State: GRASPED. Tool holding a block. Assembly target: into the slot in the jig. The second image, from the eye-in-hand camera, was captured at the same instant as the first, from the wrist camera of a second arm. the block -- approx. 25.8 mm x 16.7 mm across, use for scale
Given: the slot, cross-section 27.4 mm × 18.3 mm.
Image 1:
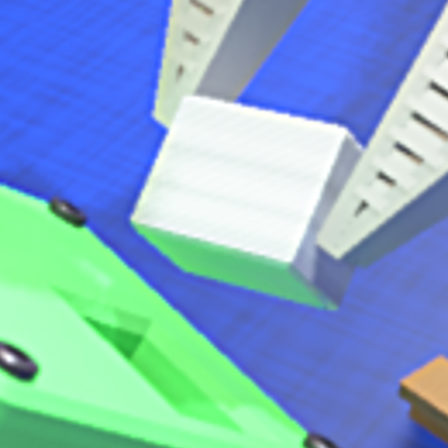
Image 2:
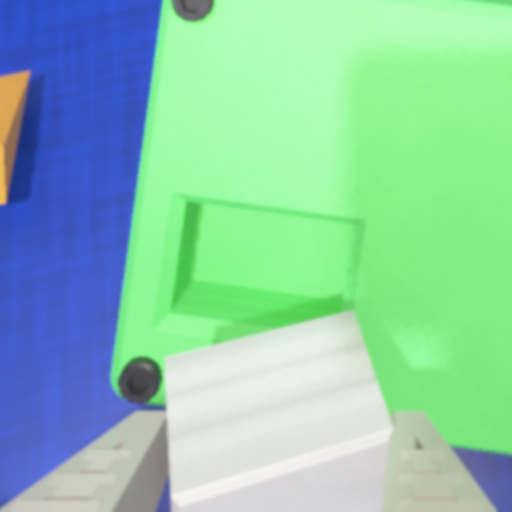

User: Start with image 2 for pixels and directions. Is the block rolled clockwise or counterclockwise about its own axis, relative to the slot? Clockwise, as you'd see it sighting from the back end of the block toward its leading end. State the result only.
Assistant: counterclockwise
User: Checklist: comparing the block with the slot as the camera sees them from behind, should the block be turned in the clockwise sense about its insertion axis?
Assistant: Yes
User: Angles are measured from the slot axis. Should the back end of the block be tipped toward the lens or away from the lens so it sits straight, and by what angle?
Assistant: Toward the lens, 6°
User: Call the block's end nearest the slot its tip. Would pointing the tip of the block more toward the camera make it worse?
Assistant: Yes
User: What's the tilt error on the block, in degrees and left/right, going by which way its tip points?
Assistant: 24° left
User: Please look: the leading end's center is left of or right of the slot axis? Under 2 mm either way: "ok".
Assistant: right
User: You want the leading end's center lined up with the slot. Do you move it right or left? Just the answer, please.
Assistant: left
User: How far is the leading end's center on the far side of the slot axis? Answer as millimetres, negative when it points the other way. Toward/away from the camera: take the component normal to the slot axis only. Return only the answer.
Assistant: 5.2
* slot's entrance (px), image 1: (165, 364)
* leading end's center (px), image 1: (232, 270)
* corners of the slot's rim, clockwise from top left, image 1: (65, 295), (152, 324), (268, 434), (181, 408)
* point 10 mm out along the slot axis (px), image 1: (205, 302)
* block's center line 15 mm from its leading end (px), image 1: (274, 171)
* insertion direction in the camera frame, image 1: [-0.52, 0.82, 0.25]
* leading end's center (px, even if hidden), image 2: (262, 377)
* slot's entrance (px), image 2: (259, 275)
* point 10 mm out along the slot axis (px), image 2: (244, 311)
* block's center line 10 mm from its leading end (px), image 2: (273, 441)
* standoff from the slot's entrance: 14.2 mm
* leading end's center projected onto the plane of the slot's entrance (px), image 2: (281, 318)
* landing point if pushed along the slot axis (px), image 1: (176, 355)
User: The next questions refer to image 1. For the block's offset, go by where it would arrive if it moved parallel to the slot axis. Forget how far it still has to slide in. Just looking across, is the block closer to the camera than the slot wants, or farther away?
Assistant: farther away
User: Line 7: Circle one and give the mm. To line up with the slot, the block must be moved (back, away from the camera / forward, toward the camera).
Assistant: Forward, toward the camera, 7.7 mm
